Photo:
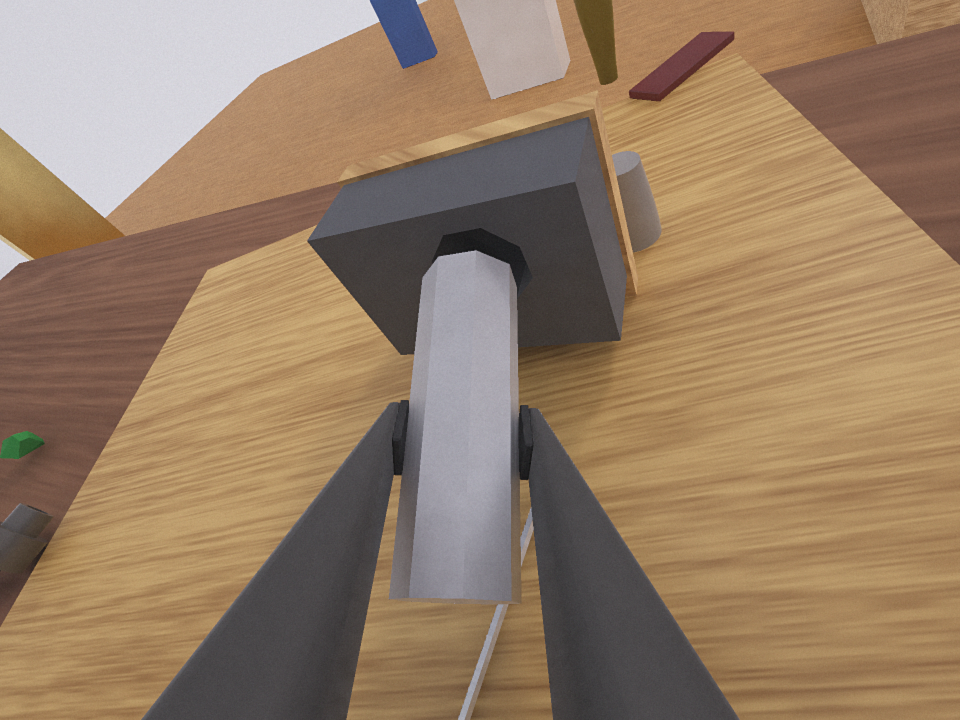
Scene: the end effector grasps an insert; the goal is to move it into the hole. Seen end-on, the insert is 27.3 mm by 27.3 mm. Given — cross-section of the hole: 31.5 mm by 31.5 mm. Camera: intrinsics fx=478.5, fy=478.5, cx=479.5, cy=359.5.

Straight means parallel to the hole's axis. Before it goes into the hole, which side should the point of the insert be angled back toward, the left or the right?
It should be angled back toward the right.
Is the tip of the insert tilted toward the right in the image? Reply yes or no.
no
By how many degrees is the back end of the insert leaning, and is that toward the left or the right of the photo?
13°, toward the right.
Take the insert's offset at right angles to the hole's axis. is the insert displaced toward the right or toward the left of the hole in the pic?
toward the left
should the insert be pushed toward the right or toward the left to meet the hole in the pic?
toward the right
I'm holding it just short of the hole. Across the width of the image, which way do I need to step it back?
To the right.
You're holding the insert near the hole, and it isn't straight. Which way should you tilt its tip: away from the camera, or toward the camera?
away
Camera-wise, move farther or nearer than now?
Farther
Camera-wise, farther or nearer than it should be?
Nearer
